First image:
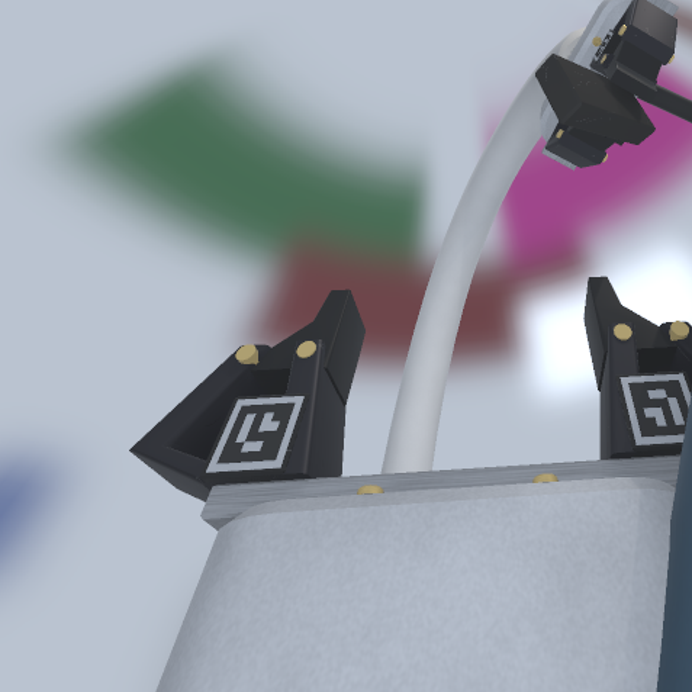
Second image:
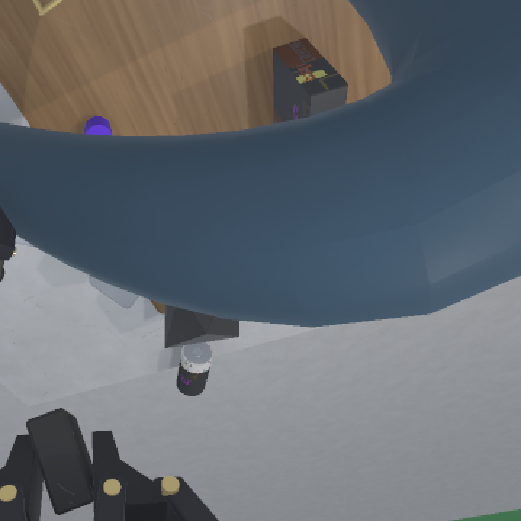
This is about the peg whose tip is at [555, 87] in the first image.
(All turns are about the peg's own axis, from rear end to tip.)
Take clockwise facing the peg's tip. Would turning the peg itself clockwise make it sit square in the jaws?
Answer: No
